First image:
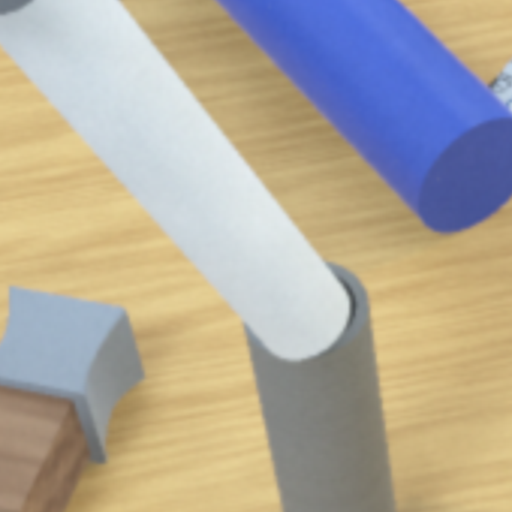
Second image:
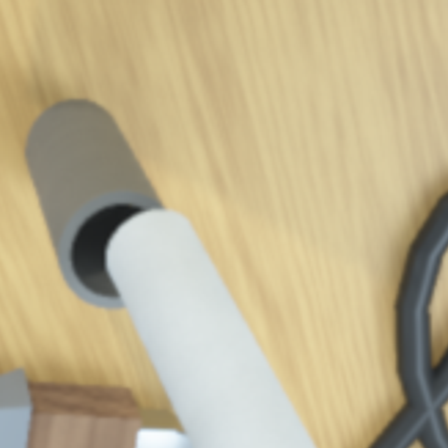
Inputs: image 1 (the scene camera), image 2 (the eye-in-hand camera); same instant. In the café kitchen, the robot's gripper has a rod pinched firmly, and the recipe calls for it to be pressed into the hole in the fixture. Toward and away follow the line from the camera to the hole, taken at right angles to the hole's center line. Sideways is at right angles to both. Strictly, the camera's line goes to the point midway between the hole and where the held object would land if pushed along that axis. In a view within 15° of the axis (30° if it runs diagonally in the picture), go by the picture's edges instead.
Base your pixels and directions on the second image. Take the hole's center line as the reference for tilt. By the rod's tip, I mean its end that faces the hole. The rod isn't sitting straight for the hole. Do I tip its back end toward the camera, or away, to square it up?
Toward

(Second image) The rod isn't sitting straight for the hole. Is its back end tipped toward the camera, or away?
Away

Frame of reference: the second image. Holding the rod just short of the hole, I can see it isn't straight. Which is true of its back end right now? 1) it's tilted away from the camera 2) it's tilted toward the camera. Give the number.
1

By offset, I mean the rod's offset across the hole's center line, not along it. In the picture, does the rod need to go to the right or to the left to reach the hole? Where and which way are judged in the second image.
It needs to go to the left.

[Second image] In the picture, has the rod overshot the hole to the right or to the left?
It has overshot to the right.

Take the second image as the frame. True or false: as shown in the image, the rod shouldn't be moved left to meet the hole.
False
